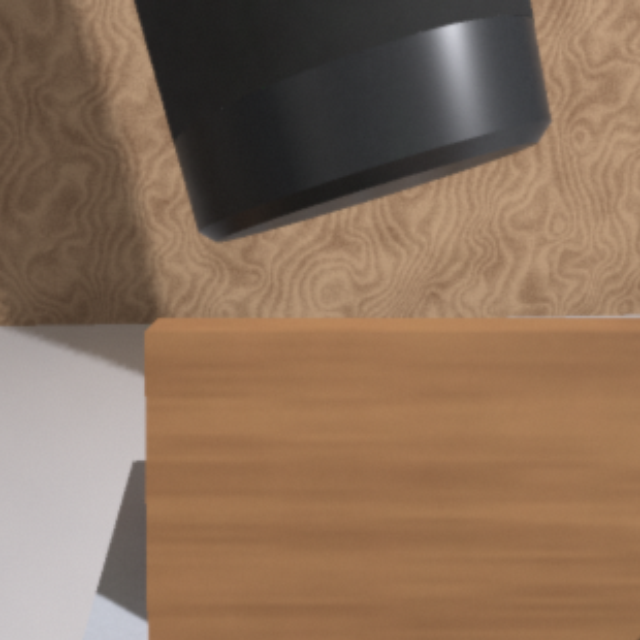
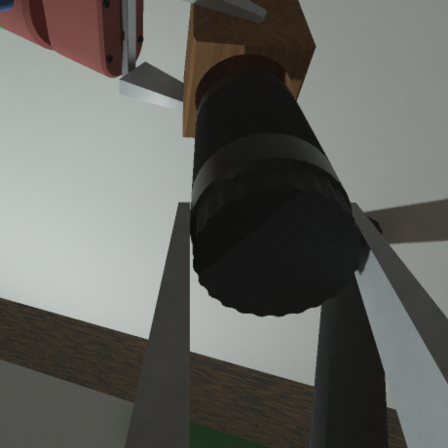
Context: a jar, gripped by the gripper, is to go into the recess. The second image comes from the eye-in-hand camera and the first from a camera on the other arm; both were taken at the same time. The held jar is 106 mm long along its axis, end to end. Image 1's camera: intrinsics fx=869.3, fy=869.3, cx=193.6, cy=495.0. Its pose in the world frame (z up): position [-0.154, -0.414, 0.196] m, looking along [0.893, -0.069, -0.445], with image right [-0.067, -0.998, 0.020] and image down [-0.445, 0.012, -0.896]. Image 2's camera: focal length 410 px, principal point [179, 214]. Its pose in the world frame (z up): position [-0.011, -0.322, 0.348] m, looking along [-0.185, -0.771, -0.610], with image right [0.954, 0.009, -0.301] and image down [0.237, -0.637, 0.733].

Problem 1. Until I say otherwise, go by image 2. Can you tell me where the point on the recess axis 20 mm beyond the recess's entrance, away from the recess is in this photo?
[246, 123]

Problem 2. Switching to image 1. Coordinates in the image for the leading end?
[369, 195]

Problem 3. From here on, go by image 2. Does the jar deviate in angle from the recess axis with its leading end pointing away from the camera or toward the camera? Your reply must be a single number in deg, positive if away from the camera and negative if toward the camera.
17

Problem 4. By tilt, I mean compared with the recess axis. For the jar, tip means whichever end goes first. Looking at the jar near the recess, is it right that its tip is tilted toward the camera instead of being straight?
No

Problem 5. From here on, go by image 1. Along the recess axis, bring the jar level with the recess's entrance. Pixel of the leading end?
[365, 323]

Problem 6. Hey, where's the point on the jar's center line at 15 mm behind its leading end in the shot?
[343, 84]

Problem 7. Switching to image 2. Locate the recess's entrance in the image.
[242, 99]

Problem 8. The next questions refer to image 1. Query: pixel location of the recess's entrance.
[367, 323]

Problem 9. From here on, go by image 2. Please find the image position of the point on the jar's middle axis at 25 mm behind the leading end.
[250, 140]

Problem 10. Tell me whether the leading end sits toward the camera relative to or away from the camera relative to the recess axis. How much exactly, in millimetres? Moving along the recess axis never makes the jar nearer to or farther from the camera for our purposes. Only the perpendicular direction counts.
Toward, 0.3 mm

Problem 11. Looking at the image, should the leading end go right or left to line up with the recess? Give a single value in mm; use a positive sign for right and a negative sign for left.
0.0

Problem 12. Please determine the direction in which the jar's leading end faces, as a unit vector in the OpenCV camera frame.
[0.06, -0.56, 0.83]

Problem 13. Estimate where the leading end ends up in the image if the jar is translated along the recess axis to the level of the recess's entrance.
[242, 98]

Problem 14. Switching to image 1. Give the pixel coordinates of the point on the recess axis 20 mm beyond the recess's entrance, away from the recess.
[371, 177]

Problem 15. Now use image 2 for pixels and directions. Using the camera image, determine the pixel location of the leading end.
[245, 119]
